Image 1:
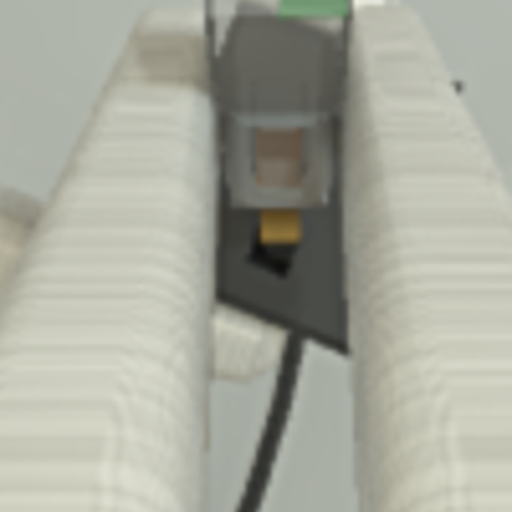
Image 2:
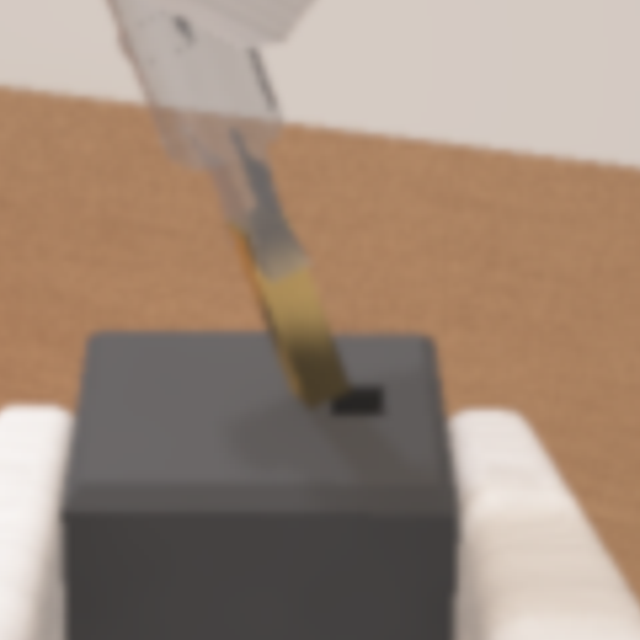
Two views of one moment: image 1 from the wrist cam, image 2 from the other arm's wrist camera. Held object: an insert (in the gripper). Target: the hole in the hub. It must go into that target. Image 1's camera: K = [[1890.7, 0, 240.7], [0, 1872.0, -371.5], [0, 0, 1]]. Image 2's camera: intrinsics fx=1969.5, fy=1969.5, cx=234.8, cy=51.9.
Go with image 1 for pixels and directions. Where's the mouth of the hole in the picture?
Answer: (273, 250)
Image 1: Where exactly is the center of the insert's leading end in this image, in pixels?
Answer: (279, 222)
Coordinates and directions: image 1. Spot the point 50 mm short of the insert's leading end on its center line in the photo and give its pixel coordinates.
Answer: (278, 64)
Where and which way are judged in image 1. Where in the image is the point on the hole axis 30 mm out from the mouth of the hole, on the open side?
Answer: (223, 279)
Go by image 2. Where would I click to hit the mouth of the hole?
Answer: (357, 400)
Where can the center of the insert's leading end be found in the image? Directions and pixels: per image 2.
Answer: (321, 391)
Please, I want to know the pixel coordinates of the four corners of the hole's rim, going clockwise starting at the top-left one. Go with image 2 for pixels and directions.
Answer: (329, 385), (383, 385), (386, 415), (331, 415)
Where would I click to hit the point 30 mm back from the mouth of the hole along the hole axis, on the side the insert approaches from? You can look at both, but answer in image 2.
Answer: (367, 39)
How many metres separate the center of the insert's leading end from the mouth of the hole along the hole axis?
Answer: 0.0009 m
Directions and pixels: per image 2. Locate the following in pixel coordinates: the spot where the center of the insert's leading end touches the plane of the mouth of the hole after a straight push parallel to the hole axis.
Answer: (321, 401)
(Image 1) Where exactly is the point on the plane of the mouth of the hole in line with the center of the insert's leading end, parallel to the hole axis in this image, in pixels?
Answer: (281, 222)
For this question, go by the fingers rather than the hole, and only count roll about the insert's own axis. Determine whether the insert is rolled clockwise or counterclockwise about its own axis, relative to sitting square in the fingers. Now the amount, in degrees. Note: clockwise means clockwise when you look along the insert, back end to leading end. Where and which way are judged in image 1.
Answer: Hard to tell from this view: probably between 12° clockwise and 21° counterclockwise. A closer look or another angle would help.
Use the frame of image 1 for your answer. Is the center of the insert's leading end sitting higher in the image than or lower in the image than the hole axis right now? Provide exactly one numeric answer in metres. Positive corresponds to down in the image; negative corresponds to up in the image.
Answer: -0.0027
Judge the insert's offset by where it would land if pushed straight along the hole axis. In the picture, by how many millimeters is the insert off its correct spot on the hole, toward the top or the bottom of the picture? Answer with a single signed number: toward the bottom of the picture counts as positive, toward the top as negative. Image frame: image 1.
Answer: -2.7 mm
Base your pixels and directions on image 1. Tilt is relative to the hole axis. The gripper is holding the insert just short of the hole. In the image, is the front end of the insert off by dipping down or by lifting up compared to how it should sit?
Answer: down
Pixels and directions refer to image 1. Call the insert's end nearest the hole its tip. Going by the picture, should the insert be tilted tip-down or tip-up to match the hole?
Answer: tip-up
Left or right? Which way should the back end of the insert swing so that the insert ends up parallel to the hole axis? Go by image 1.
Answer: Left
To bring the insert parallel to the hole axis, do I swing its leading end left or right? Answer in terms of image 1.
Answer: Right
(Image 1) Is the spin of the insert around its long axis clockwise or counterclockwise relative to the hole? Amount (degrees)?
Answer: Hard to tell from this view: somewhere between 2° counterclockwise and 35° counterclockwise. A closer look or another angle would help.
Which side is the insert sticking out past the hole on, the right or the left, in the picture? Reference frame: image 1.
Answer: right
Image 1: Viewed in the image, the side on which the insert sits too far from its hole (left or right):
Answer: Right
